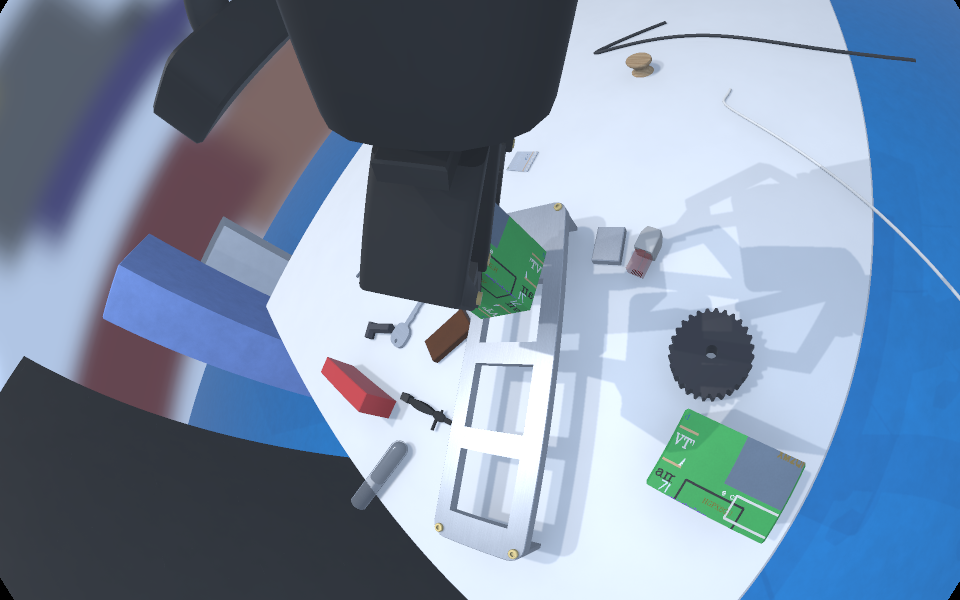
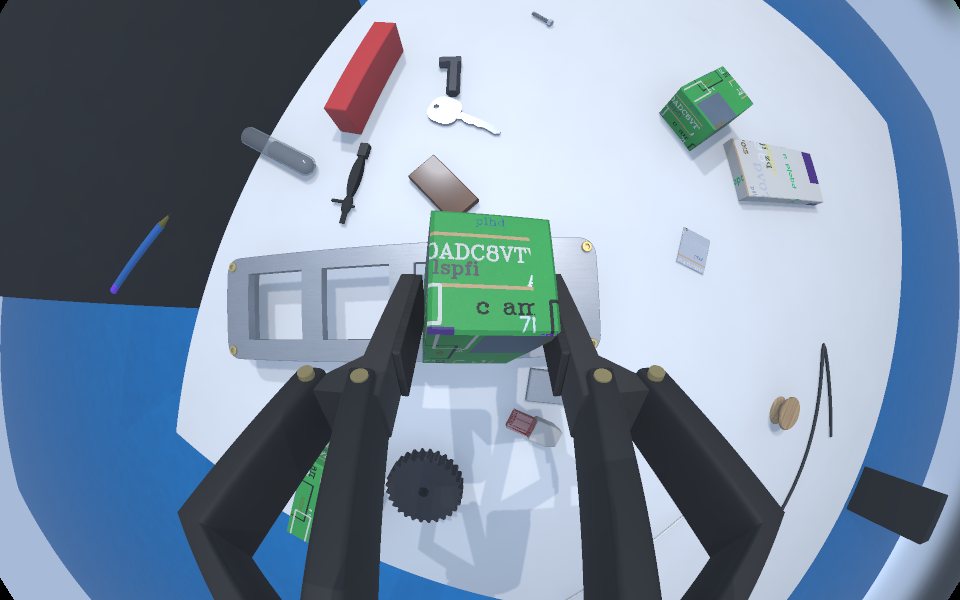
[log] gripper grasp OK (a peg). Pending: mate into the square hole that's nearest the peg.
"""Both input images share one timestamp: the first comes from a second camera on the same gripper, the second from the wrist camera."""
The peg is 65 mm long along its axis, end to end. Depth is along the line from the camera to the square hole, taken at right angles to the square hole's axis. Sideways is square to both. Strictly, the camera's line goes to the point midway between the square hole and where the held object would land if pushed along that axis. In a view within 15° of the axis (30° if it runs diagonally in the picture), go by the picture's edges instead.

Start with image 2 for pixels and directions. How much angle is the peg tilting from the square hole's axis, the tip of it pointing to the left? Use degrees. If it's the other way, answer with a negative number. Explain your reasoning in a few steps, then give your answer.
Tip at (464, 322)
50 mm back along its center line: (485, 286)
If it were straight, that would be at (456, 326)
The difference has a component of 28.6 px to the right
At about 3.11 px/mm, that's 28.6 / 3.11 = 9.2 mm
Its tail end leans asin(9.2 / 50) = 11° that way, so its tip points to the left
So: 11
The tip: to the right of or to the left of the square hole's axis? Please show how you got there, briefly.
Tip at (464, 322), square hole at (452, 298)
Gap along the axis ≈ 18.7 mm
Pushed straight in, it lands at (465, 322)
Its miss has a component of 13.6 px to the right
Scale that way ≈ 1.93 px/mm
Offset = 13.6 / 1.93 = 7.0 mm
So: Right
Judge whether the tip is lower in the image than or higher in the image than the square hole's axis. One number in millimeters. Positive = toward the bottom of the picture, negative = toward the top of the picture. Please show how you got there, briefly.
Tip at (464, 322), square hole at (452, 298)
Gap along the axis ≈ 18.7 mm
Pushed straight in, it lands at (465, 322)
Its miss has a component of 23.1 px toward the bottom of the picture
Scale that way ≈ 1.94 px/mm
Offset = 23.1 / 1.94 = 11.9 mm
So: 11.9
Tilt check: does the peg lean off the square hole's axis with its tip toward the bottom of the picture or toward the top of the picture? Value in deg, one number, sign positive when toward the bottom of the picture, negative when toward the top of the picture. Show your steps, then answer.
Tip at (464, 322)
50 mm back along its center line: (485, 286)
If it were straight, that would be at (456, 326)
The difference has a component of 39.6 px toward the top of the picture
At about 3.11 px/mm, that's 39.6 / 3.11 = 12.7 mm
Its tail end leans asin(12.7 / 50) = 15° that way, so its tip points toward the bottom of the picture
So: 15
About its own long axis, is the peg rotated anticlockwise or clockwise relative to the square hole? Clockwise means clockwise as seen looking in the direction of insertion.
Clockwise
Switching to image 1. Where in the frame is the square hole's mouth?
(510, 311)
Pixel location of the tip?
(514, 287)
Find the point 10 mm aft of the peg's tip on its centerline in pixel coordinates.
(503, 277)
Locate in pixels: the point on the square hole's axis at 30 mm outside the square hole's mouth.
(484, 291)
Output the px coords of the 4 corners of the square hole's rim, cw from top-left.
(489, 284), (543, 278), (536, 341), (479, 342)
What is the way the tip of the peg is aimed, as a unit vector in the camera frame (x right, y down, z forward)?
[0.70, 0.53, 0.48]
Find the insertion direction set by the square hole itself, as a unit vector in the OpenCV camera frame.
[0.56, 0.39, 0.73]
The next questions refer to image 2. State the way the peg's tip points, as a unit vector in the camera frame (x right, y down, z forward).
[-0.18, 0.31, 0.93]
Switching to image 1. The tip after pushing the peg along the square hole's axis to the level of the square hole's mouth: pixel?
(529, 299)
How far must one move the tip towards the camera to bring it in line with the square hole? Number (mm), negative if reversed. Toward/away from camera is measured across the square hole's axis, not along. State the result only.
-6.0
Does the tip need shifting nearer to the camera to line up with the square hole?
No
